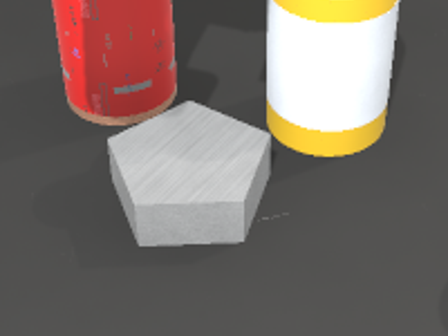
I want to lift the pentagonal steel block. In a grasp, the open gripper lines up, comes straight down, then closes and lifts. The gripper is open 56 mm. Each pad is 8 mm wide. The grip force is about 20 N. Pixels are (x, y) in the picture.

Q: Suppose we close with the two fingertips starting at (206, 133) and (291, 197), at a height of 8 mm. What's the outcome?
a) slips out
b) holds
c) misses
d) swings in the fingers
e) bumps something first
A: e
